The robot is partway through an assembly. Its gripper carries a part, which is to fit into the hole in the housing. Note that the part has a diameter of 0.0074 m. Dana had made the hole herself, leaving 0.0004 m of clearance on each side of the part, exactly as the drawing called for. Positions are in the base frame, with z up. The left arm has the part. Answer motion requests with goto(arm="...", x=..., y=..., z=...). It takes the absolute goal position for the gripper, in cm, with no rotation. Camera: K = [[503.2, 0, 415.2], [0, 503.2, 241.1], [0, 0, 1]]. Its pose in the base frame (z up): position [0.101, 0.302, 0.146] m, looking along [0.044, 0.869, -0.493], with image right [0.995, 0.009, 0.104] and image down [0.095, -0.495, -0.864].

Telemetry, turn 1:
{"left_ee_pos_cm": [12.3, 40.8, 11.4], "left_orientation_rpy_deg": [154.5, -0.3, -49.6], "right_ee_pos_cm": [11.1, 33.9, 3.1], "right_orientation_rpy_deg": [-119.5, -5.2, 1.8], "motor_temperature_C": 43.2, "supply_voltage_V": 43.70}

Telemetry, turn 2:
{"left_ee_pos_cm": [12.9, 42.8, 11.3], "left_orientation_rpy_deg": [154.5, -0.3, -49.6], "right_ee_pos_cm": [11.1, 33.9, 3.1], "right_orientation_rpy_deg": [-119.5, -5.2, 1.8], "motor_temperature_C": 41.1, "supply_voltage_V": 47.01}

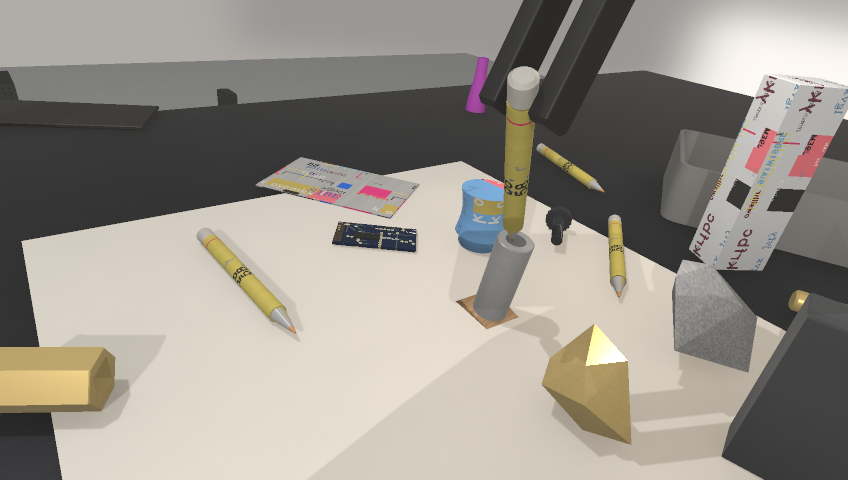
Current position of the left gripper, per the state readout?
[12.9, 42.8, 11.3]

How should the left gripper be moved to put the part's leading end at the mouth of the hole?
goto(arm="left", x=13.1, y=42.9, z=11.3)

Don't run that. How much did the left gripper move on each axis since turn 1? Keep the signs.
[0.6, 2.0, -0.1]
